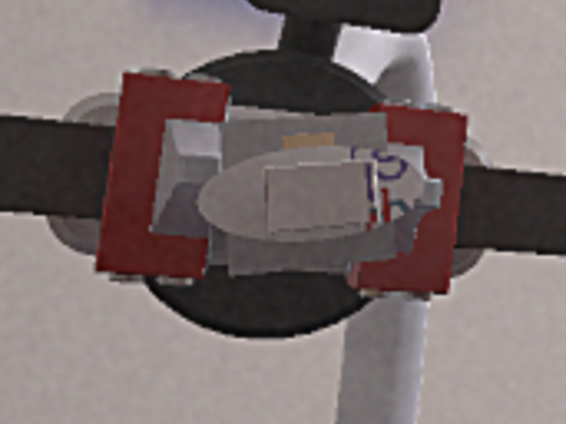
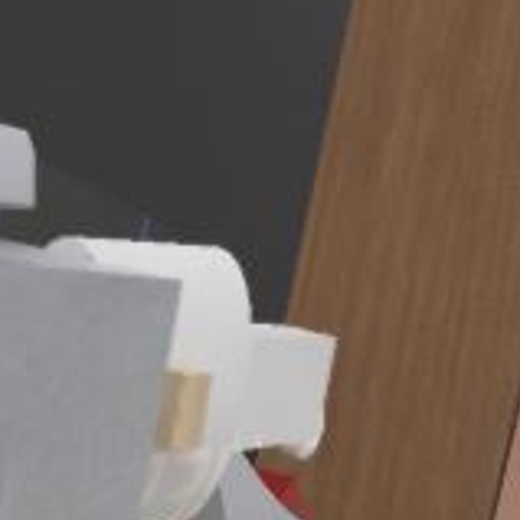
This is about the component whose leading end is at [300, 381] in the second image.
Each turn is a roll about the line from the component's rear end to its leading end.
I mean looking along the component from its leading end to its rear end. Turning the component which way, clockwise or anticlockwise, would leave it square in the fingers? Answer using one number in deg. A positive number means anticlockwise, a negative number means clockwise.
-10.8
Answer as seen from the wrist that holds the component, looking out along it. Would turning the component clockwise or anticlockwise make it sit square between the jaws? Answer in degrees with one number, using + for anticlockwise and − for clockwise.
10.8
